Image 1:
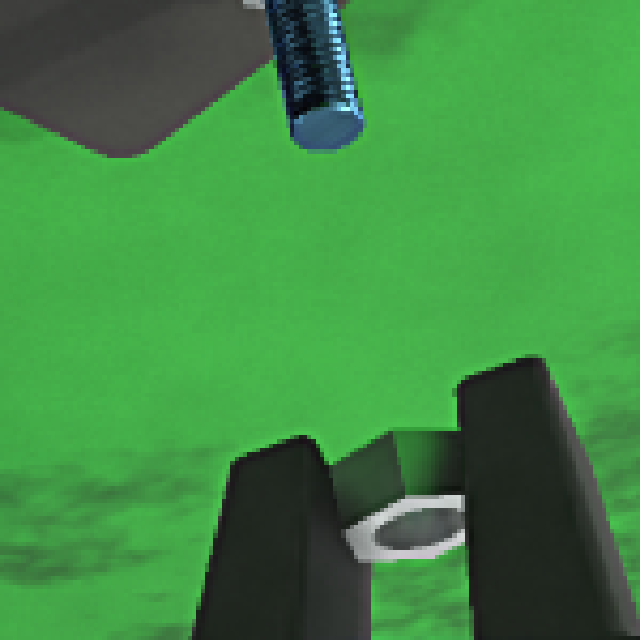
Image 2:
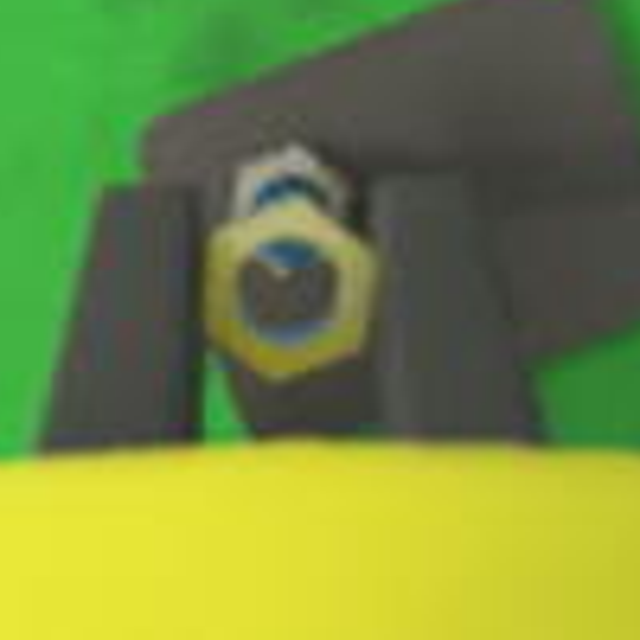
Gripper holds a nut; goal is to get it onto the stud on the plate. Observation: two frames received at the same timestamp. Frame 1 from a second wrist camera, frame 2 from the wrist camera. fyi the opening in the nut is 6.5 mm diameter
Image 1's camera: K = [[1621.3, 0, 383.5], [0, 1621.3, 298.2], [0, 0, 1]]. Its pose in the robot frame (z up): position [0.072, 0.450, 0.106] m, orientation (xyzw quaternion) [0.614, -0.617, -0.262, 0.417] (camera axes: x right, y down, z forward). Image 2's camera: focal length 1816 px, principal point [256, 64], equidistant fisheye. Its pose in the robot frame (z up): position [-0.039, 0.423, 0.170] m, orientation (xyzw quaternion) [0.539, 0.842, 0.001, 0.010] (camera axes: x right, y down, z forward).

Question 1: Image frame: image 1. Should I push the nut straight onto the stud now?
Yes. It's lined up and straight, so push it straight on.
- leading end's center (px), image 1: [405, 460]
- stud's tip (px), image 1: [328, 130]
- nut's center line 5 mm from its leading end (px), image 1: [420, 527]
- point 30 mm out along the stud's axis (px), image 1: [405, 477]
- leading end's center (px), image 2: [288, 279]
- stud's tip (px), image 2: [290, 231]
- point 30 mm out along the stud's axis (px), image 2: [291, 283]
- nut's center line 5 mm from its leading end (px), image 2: [288, 290]
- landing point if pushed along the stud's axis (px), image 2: [287, 231]
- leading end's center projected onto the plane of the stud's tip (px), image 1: [330, 130]
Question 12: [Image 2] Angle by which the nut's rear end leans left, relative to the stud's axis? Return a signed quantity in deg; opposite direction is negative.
0
